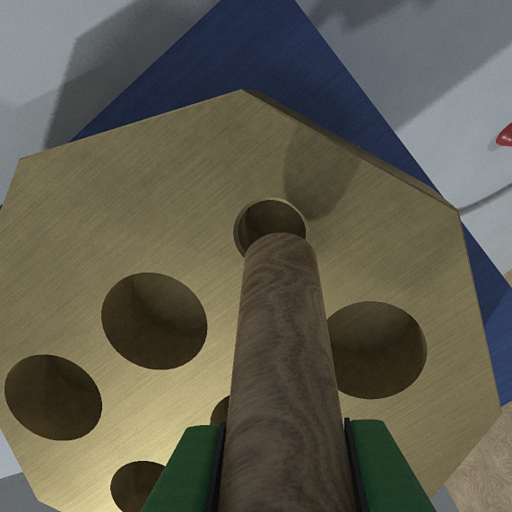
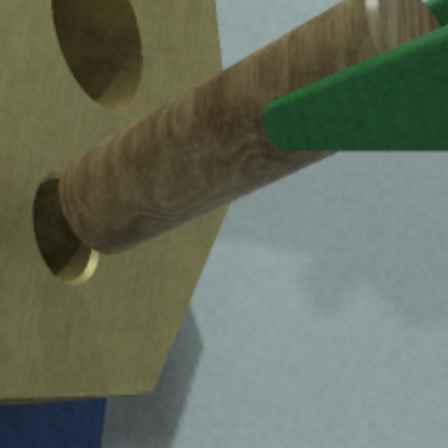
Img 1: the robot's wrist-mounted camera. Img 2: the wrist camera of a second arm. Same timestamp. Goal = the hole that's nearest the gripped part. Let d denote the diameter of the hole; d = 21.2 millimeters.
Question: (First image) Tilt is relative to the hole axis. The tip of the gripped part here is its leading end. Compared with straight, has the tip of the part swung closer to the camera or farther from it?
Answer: closer

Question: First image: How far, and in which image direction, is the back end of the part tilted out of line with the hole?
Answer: 9° to the right

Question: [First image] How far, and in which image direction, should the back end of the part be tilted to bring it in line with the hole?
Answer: 9° to the left

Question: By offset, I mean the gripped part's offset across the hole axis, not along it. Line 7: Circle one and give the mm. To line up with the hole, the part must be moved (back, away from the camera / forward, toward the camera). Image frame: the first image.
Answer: Forward, toward the camera, 3 mm

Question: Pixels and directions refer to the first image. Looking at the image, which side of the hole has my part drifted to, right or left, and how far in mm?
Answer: Right, 5 mm

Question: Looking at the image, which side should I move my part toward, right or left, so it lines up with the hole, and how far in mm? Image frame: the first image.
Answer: Left, 5 mm
